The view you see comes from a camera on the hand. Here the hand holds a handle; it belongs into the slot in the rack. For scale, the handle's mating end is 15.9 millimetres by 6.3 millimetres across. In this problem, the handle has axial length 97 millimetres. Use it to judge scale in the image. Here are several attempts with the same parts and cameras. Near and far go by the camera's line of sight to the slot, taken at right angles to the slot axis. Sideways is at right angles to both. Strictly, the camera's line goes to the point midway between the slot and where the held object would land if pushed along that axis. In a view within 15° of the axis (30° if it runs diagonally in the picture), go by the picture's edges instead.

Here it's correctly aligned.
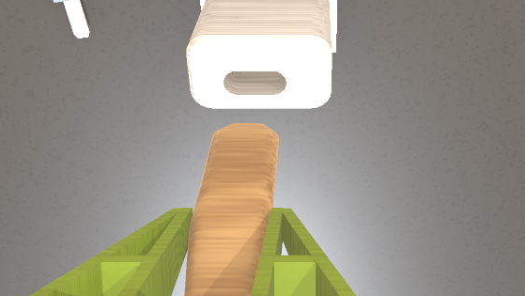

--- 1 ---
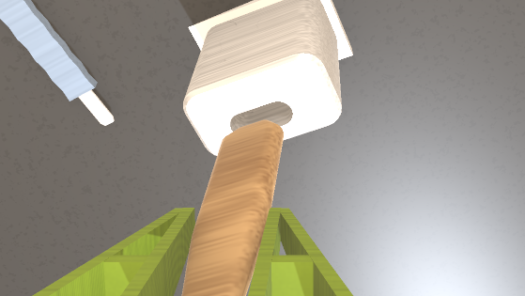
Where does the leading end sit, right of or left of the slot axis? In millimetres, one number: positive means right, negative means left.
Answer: -1
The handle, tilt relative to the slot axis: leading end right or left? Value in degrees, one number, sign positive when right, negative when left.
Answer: +3.2
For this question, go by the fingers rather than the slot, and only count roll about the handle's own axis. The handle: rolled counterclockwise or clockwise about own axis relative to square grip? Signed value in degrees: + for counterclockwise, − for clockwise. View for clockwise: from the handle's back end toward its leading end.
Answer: +22.8
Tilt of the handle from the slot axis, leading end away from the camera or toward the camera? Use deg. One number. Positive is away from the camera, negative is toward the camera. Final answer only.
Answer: -0.6
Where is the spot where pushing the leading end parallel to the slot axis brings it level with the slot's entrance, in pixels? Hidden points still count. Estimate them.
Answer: (258, 104)

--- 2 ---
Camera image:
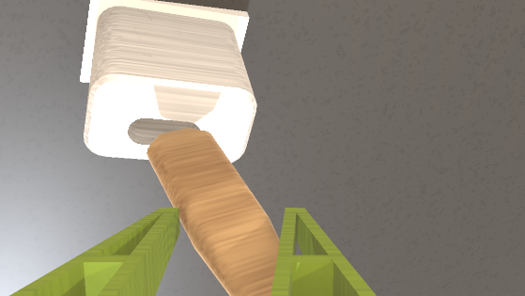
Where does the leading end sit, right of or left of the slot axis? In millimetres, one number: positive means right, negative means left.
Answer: +2
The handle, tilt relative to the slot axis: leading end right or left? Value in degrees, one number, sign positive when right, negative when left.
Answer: -14.8
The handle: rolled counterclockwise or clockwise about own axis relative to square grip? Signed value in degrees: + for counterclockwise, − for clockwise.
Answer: -6.5
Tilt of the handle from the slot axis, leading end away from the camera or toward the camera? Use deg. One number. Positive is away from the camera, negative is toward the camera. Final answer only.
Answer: +0.1
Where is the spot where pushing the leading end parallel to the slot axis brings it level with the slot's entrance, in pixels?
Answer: (174, 130)

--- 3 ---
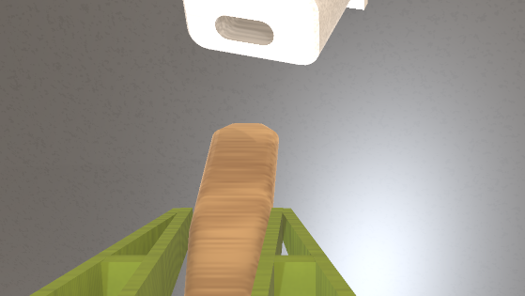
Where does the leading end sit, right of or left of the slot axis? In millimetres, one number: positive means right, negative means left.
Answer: +15
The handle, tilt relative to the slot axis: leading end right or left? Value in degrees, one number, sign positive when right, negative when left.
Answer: -12.0
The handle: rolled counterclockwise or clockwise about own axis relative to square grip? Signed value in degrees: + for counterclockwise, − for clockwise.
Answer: 0.0
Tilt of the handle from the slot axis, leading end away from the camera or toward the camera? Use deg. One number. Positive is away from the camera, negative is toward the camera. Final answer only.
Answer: +14.9
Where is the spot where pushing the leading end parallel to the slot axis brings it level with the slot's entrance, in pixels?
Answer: (285, 69)

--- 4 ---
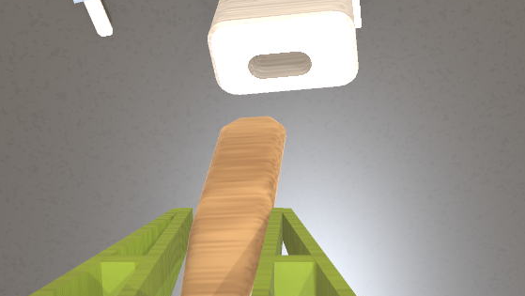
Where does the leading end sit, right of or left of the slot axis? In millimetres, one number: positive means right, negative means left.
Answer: -4
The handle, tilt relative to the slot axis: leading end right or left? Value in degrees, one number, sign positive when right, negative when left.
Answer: +3.1
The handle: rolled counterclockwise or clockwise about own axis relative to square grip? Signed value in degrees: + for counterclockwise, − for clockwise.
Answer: +7.4
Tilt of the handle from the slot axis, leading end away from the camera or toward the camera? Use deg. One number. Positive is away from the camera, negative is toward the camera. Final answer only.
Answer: -2.4
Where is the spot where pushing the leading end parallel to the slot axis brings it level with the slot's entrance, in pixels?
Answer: (262, 74)

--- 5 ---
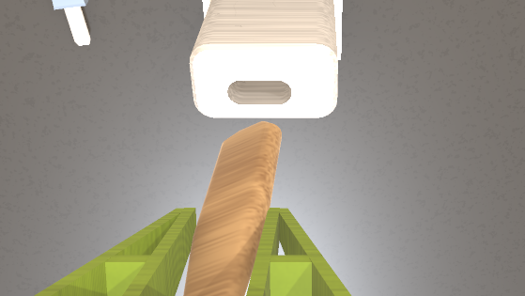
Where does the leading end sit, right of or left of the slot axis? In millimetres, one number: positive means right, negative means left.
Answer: 0
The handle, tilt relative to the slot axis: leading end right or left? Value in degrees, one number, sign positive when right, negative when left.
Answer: +2.9
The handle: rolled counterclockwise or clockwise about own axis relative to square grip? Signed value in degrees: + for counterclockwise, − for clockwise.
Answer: +27.9
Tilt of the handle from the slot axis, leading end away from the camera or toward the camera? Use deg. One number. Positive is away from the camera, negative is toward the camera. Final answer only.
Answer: +0.8
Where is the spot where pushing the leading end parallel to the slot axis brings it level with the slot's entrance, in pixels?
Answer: (259, 92)

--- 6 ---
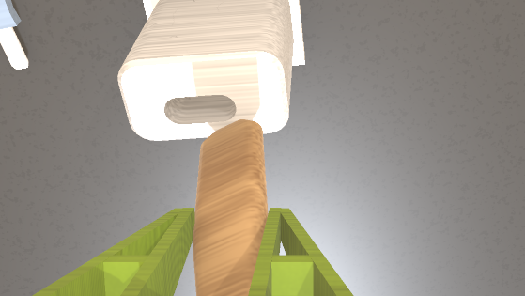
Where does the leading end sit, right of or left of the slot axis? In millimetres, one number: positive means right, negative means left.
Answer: +9
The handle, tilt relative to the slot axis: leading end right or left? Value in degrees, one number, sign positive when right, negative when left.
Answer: -6.0
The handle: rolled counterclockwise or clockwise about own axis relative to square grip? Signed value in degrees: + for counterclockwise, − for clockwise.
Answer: +25.2
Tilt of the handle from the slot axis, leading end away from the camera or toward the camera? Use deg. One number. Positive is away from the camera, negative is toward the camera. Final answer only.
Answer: +2.0
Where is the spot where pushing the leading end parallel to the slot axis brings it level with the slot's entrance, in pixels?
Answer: (232, 128)

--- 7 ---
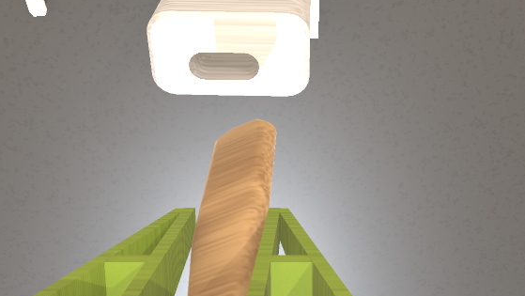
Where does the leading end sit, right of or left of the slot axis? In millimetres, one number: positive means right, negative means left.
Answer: +9
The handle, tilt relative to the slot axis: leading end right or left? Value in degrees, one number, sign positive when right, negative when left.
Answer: 0.0
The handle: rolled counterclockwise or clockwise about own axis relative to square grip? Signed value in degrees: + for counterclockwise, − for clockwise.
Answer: +26.0
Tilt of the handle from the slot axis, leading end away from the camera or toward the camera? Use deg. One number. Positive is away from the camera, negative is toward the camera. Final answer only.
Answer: 0.0
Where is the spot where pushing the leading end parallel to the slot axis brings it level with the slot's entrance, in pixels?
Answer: (250, 109)
